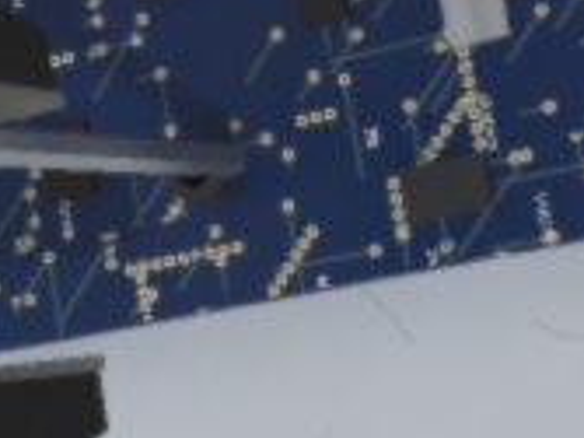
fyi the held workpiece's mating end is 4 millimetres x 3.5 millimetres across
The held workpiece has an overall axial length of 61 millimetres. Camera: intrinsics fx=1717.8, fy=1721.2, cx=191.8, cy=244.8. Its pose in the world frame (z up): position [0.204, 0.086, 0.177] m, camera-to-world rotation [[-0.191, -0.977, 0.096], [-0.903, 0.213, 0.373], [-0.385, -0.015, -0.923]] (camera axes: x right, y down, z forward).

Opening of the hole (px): [193, 170]
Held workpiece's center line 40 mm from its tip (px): [40, 147]
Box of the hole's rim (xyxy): [177, 152, 209, 188]
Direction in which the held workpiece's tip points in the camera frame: [0.48, -0.01, 0.87]
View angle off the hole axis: 22.9°
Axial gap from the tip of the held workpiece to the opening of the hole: 3.9 mm
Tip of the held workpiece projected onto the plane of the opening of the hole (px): [245, 162]
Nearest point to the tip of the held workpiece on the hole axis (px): [180, 168]

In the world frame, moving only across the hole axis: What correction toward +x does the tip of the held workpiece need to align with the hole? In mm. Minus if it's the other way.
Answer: 0.6

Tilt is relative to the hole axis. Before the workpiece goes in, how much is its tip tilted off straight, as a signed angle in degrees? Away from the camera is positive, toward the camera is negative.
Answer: -6.0°

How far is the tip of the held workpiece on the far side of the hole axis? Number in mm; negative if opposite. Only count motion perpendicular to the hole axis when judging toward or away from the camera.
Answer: -6.5

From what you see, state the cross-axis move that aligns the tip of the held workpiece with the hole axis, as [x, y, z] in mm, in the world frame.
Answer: [0.6, 6.7, 0.0]

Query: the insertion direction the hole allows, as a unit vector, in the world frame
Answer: [0.00, 0.00, -1.00]

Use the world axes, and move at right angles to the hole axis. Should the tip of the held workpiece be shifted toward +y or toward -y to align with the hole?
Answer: +y

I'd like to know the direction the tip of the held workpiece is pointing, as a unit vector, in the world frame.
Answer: [0.00, -0.11, -0.99]
